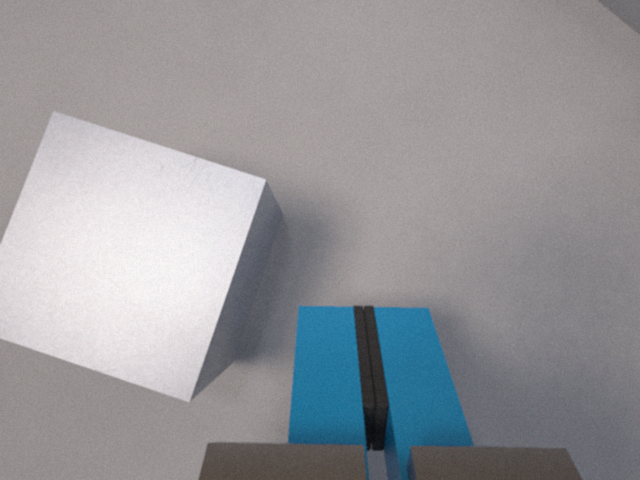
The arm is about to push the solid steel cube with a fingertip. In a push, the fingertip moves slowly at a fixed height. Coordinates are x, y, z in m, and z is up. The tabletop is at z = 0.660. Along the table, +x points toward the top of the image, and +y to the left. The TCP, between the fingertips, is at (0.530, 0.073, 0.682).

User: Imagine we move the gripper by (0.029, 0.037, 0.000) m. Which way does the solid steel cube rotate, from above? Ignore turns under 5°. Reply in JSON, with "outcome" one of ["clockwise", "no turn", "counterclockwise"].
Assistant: {"outcome": "counterclockwise"}

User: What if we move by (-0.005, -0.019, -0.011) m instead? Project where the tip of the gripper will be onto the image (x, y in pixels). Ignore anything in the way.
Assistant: (433, 343)

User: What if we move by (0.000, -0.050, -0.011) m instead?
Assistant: (554, 322)
